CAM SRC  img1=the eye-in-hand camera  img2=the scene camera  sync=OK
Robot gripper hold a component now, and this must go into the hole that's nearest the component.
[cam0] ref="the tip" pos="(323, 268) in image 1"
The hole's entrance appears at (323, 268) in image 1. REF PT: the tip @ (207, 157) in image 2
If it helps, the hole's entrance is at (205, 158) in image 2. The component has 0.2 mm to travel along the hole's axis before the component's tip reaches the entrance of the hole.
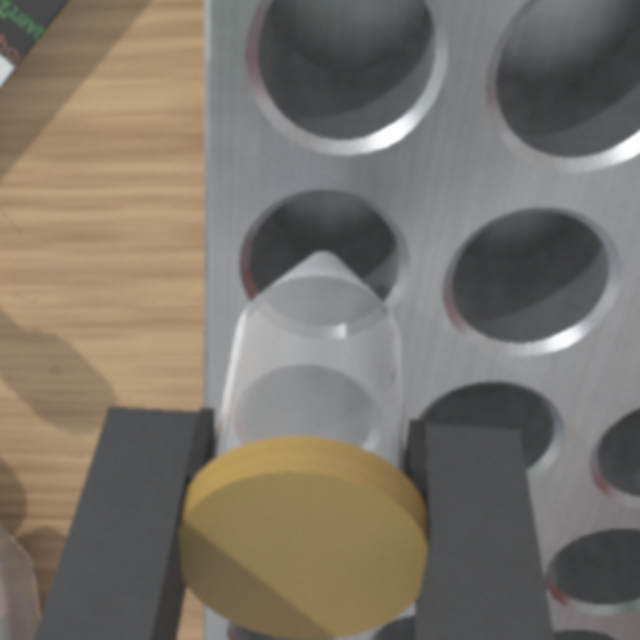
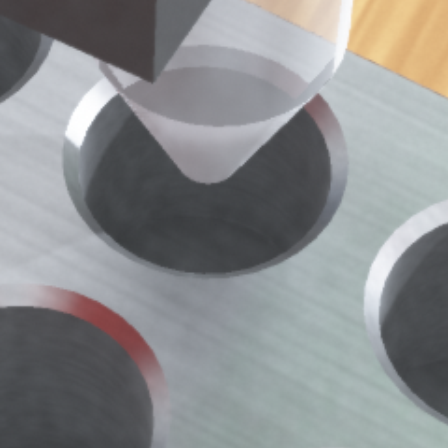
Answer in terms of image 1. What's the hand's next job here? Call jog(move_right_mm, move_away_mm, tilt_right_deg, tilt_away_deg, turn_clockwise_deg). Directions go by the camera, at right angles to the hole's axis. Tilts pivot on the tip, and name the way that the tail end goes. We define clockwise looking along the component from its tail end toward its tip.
jog(0.1, 0.2, 0, 0, 0)
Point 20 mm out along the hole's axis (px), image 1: (319, 328)
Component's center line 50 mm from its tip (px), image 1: (310, 438)
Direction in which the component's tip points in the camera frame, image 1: [0.10, -0.69, 0.72]
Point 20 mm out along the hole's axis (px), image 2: (212, 53)
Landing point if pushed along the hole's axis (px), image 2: (207, 158)
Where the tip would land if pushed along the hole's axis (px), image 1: (323, 267)
